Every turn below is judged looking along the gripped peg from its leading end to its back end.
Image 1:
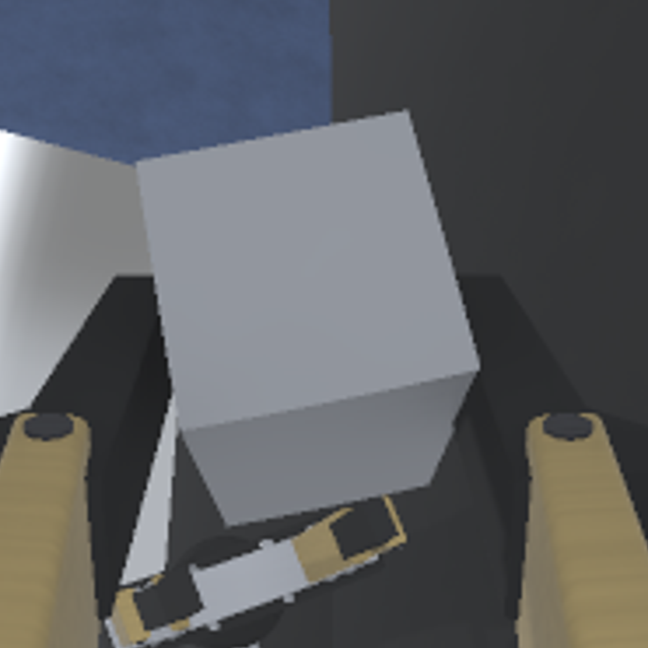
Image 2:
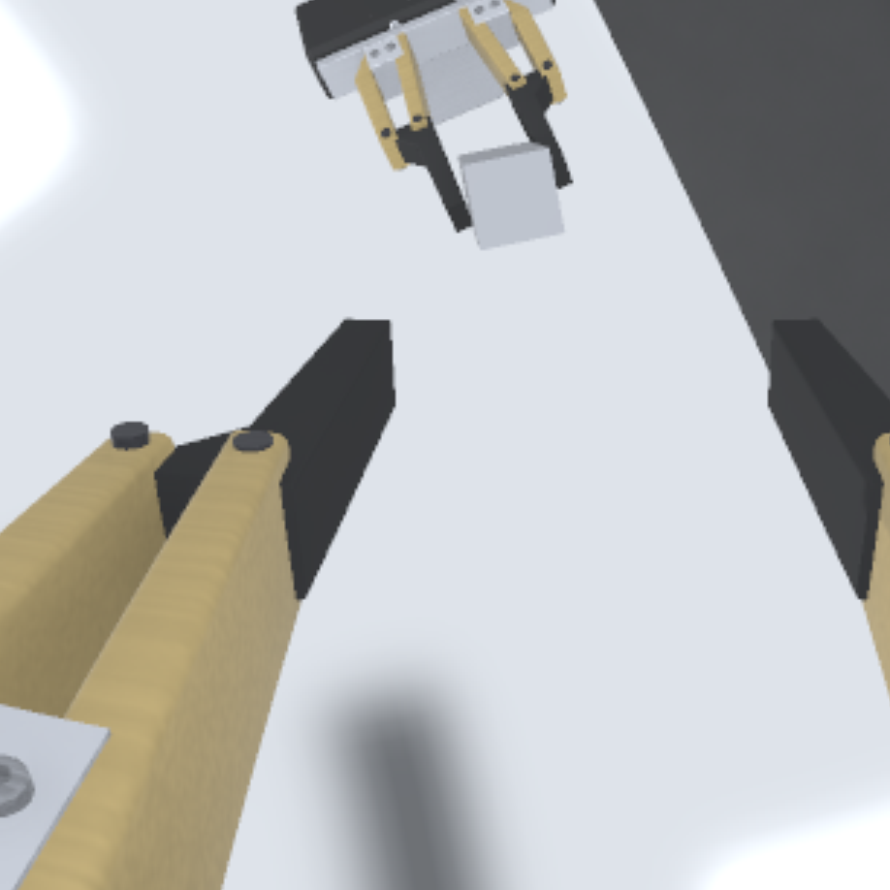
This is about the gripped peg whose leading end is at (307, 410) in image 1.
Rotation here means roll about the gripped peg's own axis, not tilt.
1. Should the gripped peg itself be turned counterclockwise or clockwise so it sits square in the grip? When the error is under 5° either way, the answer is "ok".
counterclockwise
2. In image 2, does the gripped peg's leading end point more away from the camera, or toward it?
toward
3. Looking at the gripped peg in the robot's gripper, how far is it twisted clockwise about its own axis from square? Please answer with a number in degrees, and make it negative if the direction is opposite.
12
